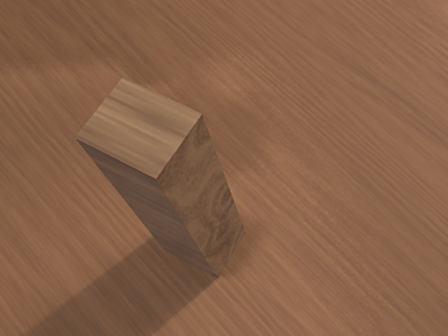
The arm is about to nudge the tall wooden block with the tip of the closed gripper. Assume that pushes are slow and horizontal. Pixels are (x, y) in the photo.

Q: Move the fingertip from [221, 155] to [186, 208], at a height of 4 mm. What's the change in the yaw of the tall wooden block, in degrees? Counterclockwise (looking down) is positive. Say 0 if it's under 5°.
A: 28
